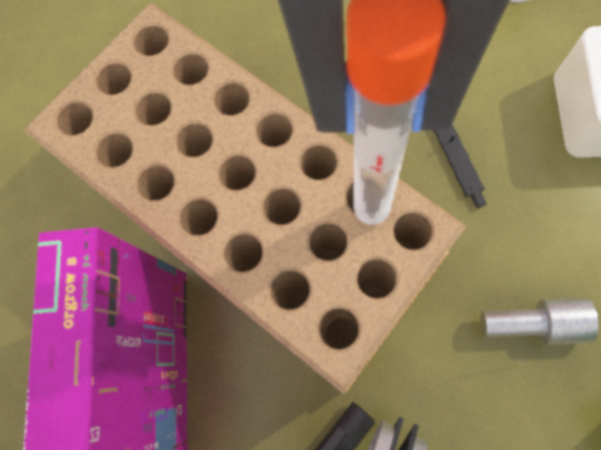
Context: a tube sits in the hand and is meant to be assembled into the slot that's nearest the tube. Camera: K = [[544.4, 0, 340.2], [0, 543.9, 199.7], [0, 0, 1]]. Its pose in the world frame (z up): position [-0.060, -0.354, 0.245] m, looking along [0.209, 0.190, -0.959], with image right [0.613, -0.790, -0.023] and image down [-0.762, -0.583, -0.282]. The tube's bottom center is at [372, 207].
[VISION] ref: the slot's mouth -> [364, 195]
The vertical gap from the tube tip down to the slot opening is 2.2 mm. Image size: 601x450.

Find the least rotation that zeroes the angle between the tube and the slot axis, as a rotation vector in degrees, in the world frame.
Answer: [0, 0, 0]

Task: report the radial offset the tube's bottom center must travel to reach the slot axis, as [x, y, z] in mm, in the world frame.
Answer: [2.5, 4.9, 0.0]

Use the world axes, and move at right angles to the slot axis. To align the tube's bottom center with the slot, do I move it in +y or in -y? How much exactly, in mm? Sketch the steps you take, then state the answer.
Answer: Move right ≈ -2.9 mm, along [0.53, -0.85, 0.00]
Move away from the camera ≈ 4.7 mm, along [0.85, 0.53, 0.00]
y: -2.9 × -0.85 + 4.7 × 0.53 = 5.0 mm
=> +y, 5.0 mm

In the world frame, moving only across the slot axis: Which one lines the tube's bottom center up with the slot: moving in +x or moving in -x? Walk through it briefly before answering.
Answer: Move right ≈ -2.9 mm, along [0.53, -0.85, 0.00]
Move away from the camera ≈ 4.7 mm, along [0.85, 0.53, 0.00]
x: -2.9 × 0.53 + 4.7 × 0.85 = 2.5 mm
=> +x

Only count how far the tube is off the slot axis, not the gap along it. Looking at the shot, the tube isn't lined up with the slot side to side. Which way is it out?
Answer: Right

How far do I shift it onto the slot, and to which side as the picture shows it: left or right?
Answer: 2.9 mm to the left

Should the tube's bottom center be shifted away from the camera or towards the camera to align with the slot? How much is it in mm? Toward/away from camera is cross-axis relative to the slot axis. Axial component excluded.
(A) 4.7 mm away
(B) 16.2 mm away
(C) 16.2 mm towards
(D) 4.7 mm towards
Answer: A

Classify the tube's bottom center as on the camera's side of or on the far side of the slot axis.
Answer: Camera's side

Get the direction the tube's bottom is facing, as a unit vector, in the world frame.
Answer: [0.00, 0.00, -1.00]

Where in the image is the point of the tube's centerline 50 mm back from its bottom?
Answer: [378, 153]

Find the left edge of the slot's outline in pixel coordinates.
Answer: [345, 193]

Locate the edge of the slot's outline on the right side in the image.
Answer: [383, 197]

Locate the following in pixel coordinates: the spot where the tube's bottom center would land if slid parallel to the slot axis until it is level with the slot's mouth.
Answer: [371, 209]

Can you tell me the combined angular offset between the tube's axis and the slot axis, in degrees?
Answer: 0°
